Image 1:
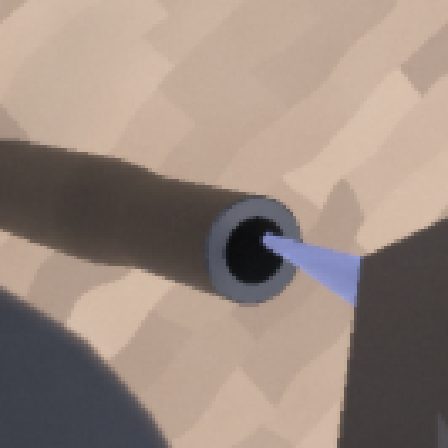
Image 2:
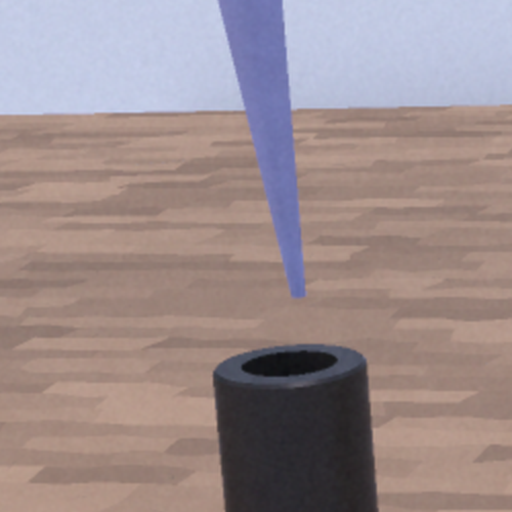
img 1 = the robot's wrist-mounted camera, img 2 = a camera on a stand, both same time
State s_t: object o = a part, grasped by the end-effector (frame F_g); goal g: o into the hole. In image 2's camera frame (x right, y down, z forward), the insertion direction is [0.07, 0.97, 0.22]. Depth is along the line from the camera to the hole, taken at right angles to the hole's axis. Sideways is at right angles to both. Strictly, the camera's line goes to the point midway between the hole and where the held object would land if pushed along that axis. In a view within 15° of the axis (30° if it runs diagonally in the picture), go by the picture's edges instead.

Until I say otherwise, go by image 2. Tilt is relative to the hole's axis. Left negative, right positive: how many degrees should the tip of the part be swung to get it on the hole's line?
-4.4°
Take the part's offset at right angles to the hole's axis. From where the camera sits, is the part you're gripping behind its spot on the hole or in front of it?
Behind
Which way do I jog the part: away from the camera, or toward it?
toward
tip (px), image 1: [267, 239]
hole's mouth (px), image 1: [255, 250]
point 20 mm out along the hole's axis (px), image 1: [317, 267]
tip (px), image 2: [298, 296]
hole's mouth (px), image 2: [289, 363]
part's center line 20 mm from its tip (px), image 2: [268, 109]
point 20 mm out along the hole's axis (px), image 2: [273, 175]
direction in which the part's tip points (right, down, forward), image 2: [0.15, 0.96, 0.24]
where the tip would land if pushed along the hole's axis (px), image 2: [303, 356]
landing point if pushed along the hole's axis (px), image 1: [248, 234]
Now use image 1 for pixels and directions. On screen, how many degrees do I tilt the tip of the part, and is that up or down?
4.5°, down
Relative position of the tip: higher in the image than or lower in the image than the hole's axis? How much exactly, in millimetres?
2.0 mm higher
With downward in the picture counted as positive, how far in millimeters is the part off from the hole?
-2.0 mm
